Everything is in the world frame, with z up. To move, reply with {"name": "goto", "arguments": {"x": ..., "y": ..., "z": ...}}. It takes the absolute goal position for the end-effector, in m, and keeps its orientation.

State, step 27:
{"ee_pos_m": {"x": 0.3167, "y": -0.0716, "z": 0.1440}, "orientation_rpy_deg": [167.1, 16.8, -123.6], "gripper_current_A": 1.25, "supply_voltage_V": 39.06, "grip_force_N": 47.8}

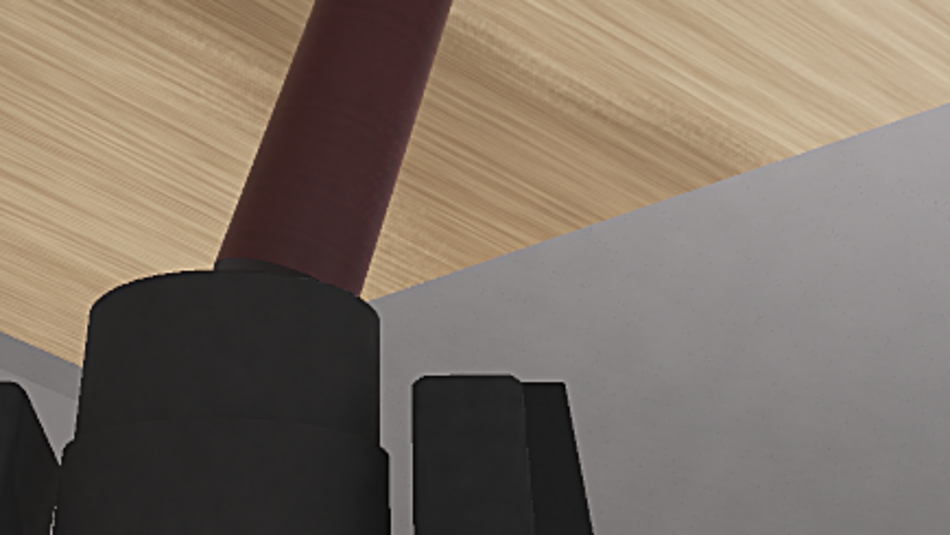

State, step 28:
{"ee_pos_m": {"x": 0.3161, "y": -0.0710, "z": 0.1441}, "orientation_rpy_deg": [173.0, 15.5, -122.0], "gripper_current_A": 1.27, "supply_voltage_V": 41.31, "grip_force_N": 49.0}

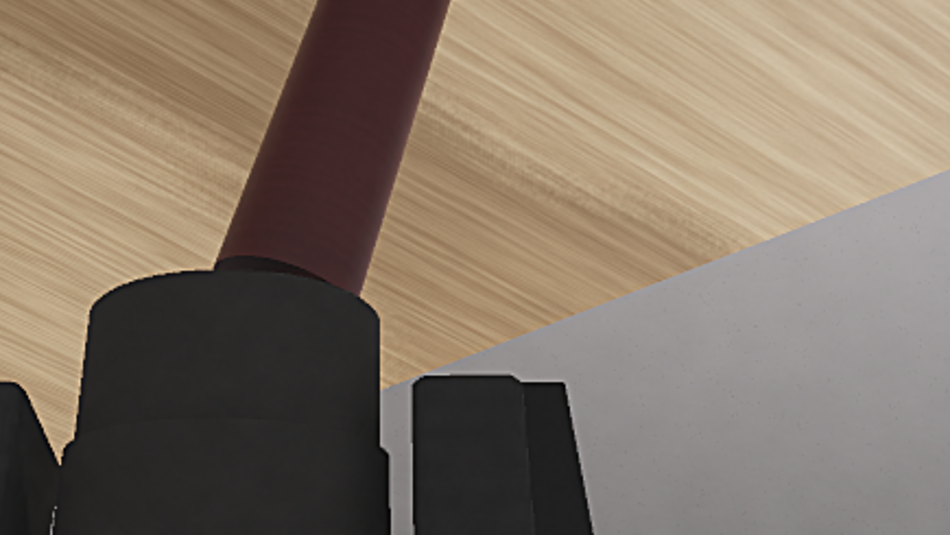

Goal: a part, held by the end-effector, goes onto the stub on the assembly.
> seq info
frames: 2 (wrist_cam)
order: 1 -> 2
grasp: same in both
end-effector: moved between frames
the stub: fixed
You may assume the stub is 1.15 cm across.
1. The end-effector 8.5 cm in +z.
{"name": "goto", "arguments": {"x": 0.3161, "y": -0.0710, "z": 0.2291}}
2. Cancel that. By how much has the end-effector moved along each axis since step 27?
{"x": -0.0006, "y": 0.0006, "z": 0.0001}
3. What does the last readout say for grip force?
49.0 N
